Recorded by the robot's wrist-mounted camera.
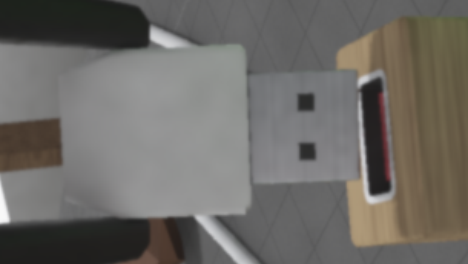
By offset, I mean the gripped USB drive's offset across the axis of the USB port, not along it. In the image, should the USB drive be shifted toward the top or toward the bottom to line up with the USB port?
Toward the bottom

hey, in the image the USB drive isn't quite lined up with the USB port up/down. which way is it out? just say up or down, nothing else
up

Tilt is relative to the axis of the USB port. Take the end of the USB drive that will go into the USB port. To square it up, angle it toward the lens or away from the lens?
Away from the lens

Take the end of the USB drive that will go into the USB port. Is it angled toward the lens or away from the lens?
Toward the lens

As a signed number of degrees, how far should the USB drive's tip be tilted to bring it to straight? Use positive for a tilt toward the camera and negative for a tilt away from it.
-21°
